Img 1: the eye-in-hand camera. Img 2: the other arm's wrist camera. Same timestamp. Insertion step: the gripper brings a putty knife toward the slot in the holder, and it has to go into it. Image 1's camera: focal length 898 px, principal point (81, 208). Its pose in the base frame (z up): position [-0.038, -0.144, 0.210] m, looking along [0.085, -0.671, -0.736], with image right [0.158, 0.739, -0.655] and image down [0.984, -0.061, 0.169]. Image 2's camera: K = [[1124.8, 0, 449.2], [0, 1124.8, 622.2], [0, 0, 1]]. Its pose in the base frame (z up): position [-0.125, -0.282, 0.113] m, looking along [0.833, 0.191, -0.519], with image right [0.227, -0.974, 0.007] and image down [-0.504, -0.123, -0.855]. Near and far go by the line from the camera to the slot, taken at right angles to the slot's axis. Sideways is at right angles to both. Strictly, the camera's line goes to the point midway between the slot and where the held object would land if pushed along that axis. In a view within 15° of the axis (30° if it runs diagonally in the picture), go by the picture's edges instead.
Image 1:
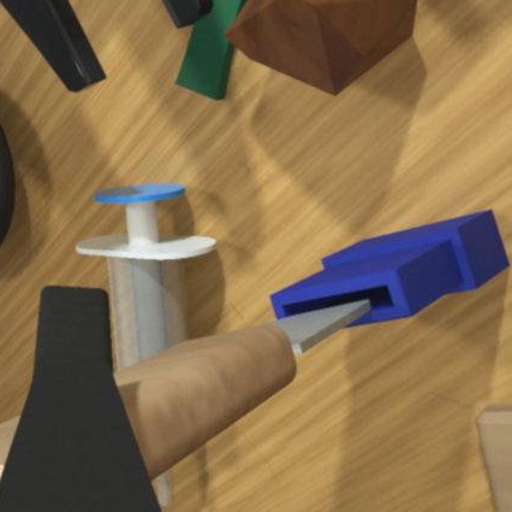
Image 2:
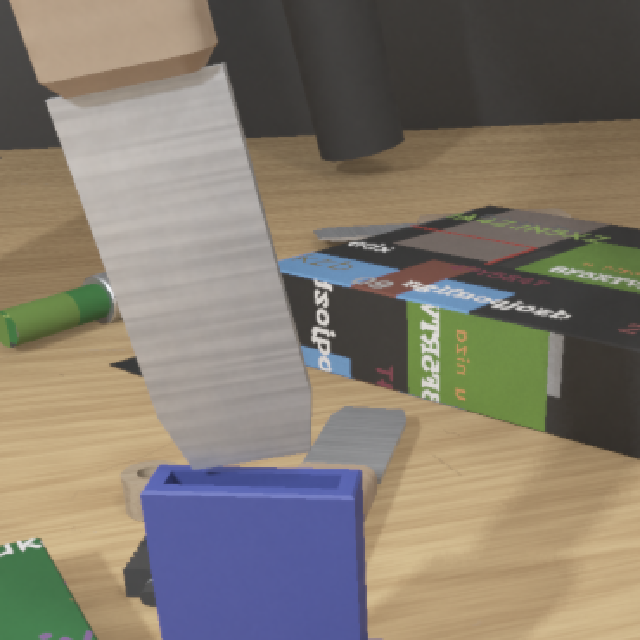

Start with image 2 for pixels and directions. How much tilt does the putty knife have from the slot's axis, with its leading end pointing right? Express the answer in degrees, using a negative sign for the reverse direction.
11
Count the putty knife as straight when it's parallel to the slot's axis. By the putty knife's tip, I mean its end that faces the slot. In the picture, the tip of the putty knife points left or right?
right
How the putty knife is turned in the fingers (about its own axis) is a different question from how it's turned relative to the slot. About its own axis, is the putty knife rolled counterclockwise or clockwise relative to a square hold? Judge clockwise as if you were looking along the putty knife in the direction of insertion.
counterclockwise
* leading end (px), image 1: (328, 309)
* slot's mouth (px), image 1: (335, 306)
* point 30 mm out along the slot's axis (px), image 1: (256, 349)
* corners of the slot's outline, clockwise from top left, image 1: (281, 305), (387, 284), (394, 306), (288, 325)
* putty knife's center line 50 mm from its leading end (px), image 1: (226, 366)
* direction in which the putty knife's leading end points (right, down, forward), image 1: [0.53, -0.07, 0.85]
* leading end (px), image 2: (252, 460)
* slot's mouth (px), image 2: (253, 479)
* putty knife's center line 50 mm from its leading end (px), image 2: (122, 43)
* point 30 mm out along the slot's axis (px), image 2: (232, 248)
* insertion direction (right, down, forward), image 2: [-0.01, 0.85, 0.52]
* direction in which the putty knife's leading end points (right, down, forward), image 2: [0.18, 0.82, 0.55]
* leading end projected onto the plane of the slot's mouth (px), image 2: (253, 479)
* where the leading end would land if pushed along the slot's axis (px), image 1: (335, 306)
